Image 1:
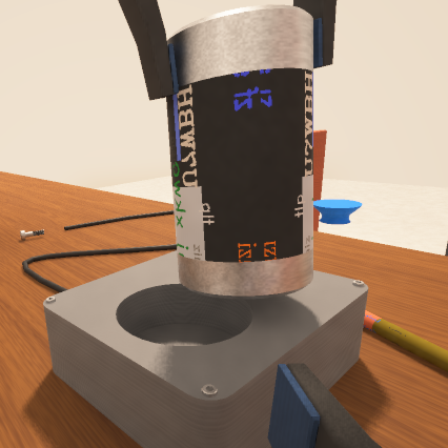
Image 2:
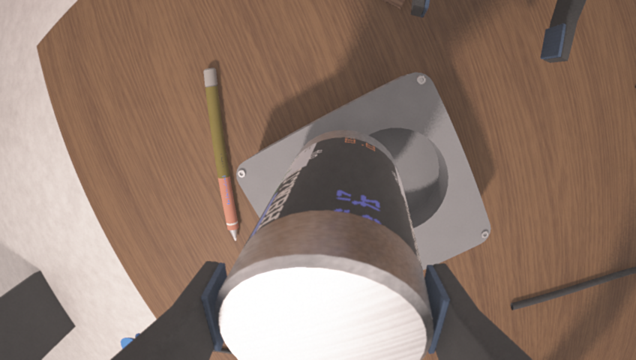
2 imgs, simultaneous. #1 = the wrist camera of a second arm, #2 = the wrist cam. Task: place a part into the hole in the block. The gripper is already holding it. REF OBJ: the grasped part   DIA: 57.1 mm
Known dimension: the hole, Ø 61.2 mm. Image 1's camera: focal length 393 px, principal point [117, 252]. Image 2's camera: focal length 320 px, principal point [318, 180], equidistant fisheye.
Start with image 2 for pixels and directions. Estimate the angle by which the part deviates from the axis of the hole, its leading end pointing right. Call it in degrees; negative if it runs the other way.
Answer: +1

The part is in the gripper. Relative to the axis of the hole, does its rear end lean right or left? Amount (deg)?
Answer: left, 1 deg
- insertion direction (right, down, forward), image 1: [0.07, 0.95, 0.31]
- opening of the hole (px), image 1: [182, 309]

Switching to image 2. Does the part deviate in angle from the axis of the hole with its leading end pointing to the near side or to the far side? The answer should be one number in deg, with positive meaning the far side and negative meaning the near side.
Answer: -7
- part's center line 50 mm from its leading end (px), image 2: [337, 234]
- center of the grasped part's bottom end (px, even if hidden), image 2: [344, 182]

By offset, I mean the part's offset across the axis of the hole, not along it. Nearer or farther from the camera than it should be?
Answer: nearer

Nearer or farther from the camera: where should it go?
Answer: farther
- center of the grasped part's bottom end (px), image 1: [242, 280]
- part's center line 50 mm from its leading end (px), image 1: [238, 167]
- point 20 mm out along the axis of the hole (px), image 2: [399, 194]
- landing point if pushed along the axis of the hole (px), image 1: [242, 303]
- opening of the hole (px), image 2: [395, 182]
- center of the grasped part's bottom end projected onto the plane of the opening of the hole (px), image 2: [345, 176]
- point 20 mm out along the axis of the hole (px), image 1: [181, 269]

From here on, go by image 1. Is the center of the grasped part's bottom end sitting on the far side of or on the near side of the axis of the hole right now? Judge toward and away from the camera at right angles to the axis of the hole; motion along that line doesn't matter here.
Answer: far side

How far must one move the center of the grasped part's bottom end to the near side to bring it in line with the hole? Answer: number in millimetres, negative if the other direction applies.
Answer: +8.8
